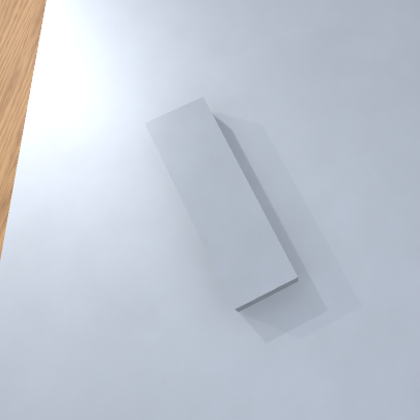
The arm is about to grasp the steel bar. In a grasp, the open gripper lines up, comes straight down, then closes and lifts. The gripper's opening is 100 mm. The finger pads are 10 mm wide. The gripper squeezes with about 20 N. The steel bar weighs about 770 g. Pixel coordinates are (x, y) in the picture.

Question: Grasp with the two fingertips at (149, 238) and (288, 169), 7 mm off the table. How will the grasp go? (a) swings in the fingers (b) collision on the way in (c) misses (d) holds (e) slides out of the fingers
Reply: d
